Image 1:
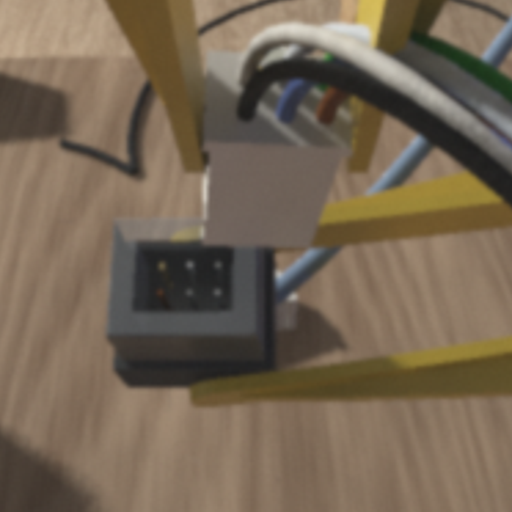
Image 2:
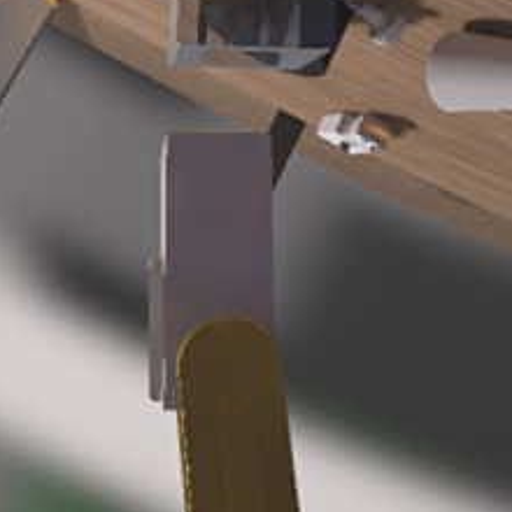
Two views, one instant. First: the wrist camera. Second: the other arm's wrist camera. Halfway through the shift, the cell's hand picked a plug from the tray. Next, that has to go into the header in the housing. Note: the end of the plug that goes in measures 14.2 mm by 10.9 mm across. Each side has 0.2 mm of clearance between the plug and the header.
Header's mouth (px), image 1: (183, 275)
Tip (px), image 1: (256, 209)
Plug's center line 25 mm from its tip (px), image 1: (275, 115)
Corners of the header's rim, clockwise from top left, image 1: (136, 240), (233, 238), (232, 311), (131, 312)
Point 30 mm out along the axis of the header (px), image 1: (147, 181)
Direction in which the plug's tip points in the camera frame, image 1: [-0.13, 0.44, 0.89]
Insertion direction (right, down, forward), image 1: [0.01, 0.45, 0.89]
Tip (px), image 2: (212, 143)
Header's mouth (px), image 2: (244, 58)
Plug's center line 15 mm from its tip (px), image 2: (213, 276)
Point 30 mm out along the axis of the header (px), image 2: (240, 290)
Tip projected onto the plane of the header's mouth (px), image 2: (215, 44)
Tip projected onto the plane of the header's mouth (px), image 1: (261, 242)
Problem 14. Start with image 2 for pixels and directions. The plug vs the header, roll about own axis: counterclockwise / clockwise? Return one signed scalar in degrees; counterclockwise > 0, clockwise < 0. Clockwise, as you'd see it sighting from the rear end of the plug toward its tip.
0
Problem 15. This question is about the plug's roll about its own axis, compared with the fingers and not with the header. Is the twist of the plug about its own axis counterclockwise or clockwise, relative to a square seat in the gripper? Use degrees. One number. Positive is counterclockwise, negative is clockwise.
0
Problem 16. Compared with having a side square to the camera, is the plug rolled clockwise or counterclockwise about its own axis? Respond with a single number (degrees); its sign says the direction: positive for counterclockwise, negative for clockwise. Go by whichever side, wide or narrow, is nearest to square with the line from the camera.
-5
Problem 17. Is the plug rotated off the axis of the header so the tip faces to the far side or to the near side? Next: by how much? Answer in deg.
Far side, 8 degrees
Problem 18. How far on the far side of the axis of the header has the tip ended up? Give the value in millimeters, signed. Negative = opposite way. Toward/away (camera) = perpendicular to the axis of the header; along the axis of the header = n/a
-11.7
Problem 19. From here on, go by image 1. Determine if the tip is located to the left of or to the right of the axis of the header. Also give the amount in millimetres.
Right, 12.1 mm
